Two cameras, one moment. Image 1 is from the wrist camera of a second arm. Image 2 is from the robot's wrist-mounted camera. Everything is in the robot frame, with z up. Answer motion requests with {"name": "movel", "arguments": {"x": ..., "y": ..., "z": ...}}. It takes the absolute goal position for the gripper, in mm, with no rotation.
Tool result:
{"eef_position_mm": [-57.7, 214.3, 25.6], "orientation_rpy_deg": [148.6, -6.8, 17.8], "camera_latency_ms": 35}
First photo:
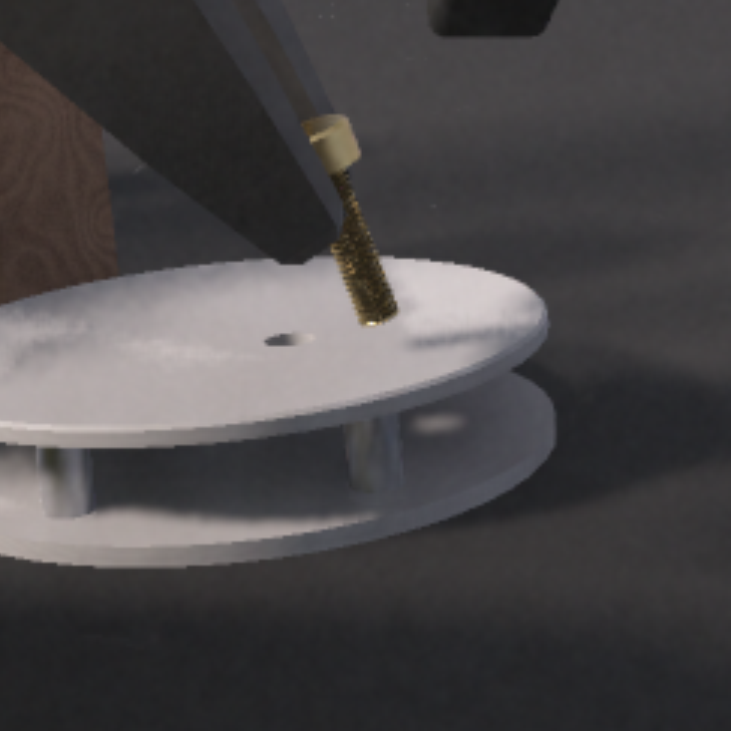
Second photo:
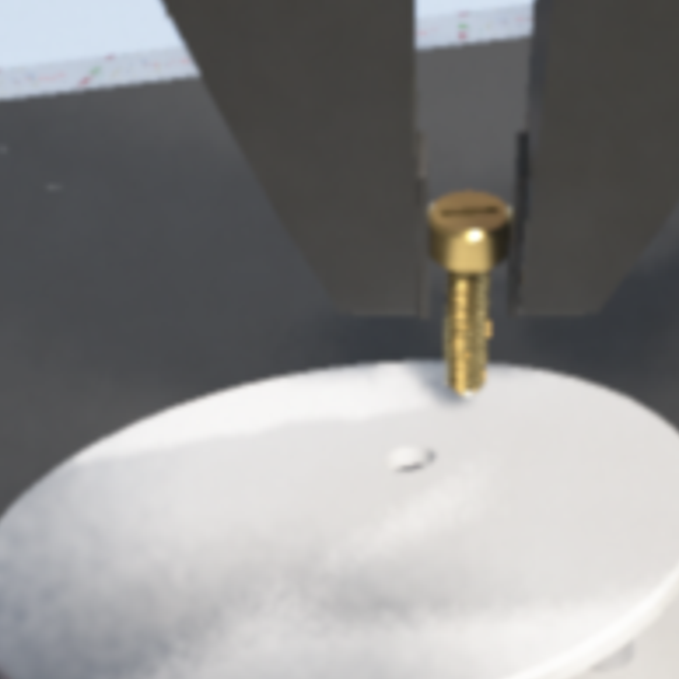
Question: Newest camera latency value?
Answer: 35 ms
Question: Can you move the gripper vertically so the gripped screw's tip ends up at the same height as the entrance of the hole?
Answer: {"name": "movel", "arguments": {"x": -57.7, "y": 214.3, "z": 22.6}}
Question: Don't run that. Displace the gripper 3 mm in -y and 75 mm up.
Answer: {"name": "movel", "arguments": {"x": -57.7, "y": 211.3, "z": 100.6}}
